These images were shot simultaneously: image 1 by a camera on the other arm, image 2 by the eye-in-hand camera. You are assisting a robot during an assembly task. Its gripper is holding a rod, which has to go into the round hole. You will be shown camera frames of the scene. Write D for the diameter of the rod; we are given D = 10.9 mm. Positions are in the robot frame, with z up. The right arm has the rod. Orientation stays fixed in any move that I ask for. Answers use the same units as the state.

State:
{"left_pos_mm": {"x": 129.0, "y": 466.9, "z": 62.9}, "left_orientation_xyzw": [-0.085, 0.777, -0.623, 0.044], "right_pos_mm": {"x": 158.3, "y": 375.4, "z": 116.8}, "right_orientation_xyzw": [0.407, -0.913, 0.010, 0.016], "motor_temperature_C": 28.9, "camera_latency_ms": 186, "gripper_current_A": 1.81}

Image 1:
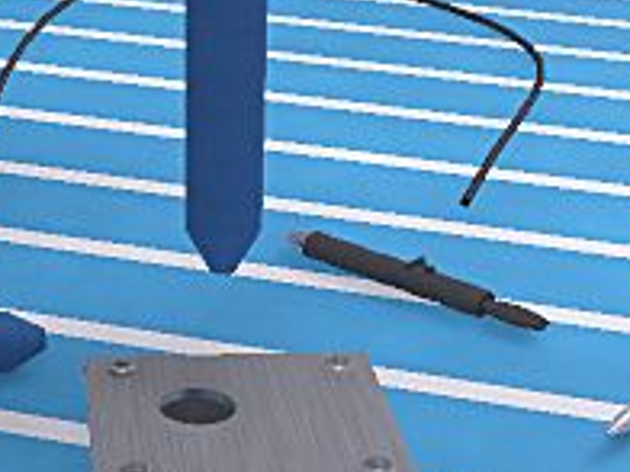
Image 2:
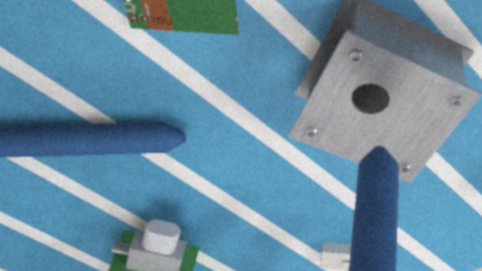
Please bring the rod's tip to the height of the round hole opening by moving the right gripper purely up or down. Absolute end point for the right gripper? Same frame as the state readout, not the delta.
{"x": 158.3, "y": 375.4, "z": 95.3}
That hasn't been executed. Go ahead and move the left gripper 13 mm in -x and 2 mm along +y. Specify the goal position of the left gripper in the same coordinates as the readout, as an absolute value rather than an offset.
{"x": 116.0, "y": 468.9, "z": 62.9}
